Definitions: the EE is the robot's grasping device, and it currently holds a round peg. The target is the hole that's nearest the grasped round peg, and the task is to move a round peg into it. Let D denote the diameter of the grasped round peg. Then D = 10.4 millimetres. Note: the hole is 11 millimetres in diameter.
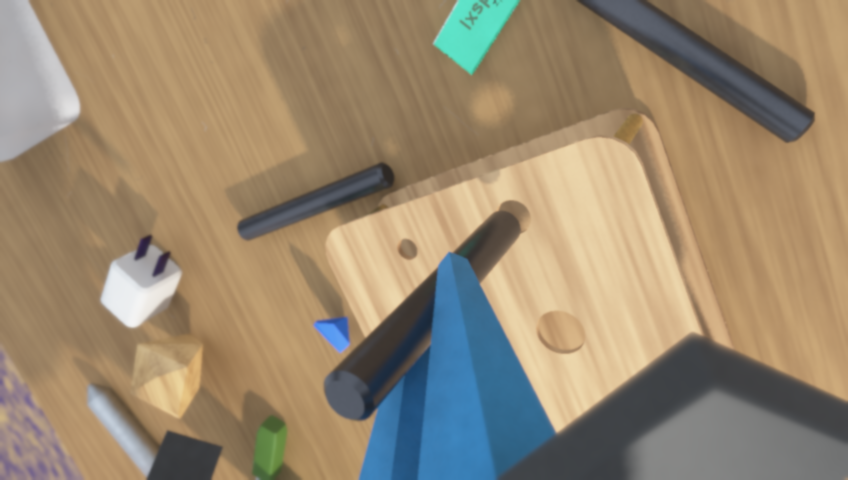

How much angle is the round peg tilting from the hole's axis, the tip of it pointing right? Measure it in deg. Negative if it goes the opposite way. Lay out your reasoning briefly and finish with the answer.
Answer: Tip at (504, 226)
50 mm back along its center line: (430, 306)
If it were straight, that would be at (430, 306)
The difference has a component of 0.0 px right
At about 4.25 px/mm, that's 0.0 / 4.25 = 0.0 mm
Its tail end leans asin(0.0 / 50) = 0° that way
Final answer: 0
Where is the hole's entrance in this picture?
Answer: (512, 217)
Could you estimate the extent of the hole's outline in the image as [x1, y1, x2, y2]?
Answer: [495, 200, 530, 234]
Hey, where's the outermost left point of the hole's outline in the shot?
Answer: (495, 214)
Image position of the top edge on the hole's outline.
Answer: (514, 200)
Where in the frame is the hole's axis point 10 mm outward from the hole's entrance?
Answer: (501, 229)
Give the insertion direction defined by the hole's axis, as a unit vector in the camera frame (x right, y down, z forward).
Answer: [0.43, -0.38, 0.82]
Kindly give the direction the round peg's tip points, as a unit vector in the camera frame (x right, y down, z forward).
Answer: [0.43, -0.38, 0.82]
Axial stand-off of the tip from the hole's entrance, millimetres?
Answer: 7.8 mm
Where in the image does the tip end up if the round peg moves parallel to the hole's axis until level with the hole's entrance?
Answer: (513, 217)
